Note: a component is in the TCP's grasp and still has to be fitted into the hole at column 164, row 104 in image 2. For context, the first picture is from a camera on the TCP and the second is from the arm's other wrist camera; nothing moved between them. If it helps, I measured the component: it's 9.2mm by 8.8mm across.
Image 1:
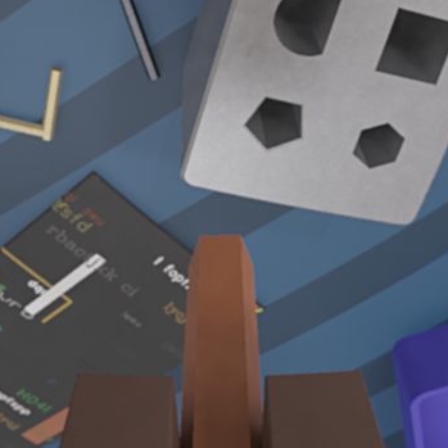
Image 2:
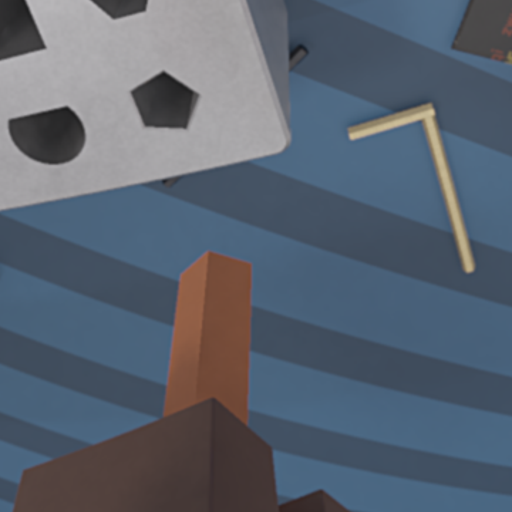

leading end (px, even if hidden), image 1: (220, 254)
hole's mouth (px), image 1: (276, 124)
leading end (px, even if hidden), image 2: (219, 274)
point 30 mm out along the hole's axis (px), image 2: (135, 227)
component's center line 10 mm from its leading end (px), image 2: (215, 333)
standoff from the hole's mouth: 31 mm
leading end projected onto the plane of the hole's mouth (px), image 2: (231, 142)
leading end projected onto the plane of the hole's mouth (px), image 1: (214, 150)
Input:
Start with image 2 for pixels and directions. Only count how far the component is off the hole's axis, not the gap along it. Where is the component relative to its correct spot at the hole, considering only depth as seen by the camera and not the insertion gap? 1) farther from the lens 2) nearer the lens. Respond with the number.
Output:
1
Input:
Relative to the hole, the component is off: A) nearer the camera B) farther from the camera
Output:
B
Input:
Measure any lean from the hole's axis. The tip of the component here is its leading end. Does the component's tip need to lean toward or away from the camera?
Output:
It needs to lean away from the camera.
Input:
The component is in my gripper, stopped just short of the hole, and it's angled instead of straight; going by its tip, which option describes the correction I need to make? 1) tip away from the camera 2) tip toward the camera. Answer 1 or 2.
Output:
1
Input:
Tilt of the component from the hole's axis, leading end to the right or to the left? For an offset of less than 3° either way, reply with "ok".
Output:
ok
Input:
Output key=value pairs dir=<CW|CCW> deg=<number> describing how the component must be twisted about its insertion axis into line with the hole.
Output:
dir=CW deg=15.9
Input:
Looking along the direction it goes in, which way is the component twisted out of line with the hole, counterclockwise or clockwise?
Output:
It's twisted 15.9° counterclockwise out of line.
